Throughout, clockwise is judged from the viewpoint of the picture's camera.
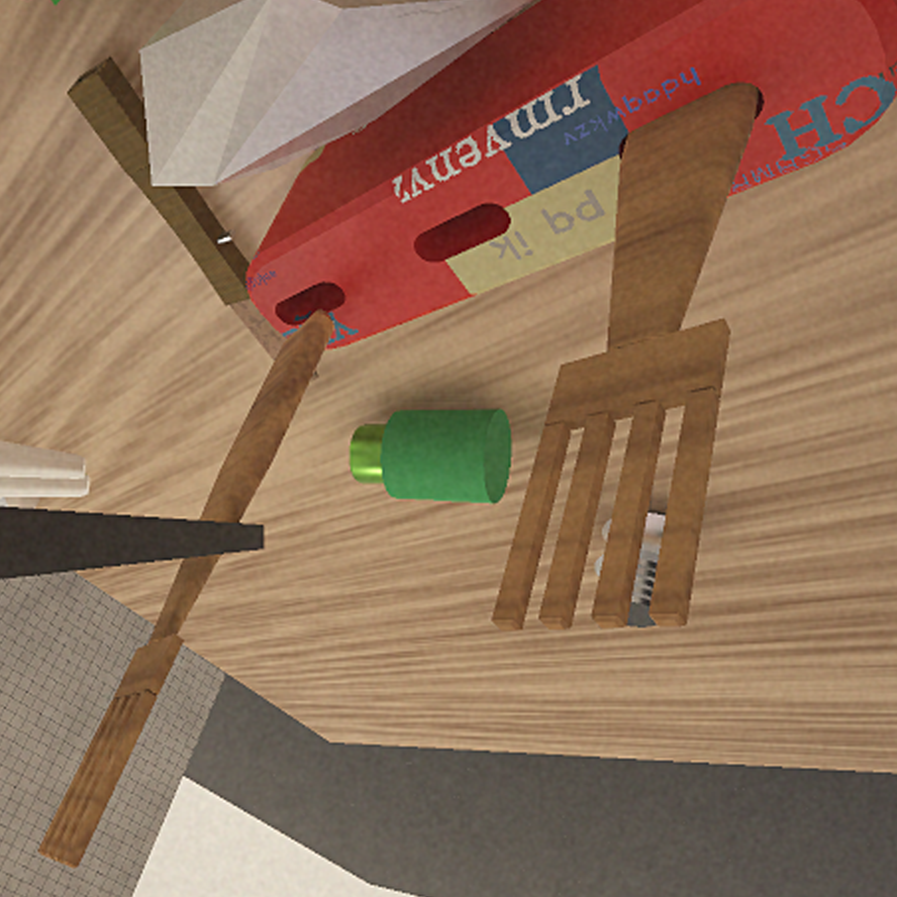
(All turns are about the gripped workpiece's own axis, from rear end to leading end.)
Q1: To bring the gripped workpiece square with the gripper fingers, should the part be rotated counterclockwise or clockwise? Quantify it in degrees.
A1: 27° clockwise
